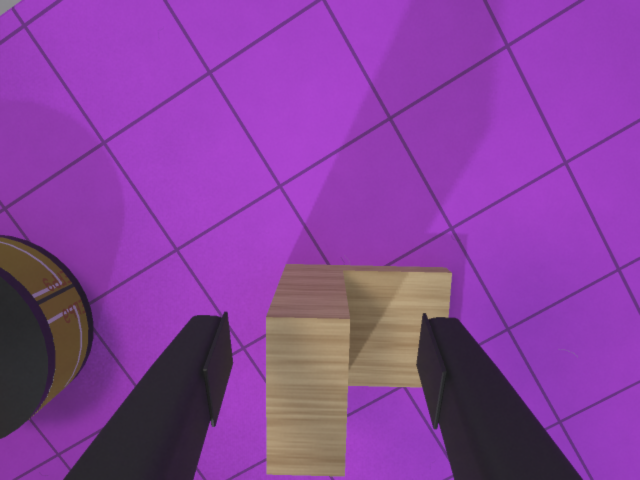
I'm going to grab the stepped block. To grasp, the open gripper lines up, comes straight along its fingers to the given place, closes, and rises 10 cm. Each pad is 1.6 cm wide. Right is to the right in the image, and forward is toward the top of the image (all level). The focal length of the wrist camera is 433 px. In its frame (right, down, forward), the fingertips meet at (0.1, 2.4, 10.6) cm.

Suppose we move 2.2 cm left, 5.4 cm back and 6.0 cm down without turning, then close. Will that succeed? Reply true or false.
false

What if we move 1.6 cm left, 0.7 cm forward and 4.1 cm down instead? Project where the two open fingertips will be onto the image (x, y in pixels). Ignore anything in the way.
(207, 268) and (345, 269)

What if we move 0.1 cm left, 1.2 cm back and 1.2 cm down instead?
(239, 359) and (405, 360)

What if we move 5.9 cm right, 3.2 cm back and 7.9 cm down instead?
(406, 333) and (512, 334)

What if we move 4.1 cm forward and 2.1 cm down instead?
(241, 164) and (409, 165)

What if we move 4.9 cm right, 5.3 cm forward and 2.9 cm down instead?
(415, 125) and (576, 125)

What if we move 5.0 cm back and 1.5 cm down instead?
(247, 475) and (401, 477)

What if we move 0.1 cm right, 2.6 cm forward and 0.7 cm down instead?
(238, 229) and (422, 230)

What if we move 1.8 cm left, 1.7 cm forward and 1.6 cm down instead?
(175, 254) and (343, 255)
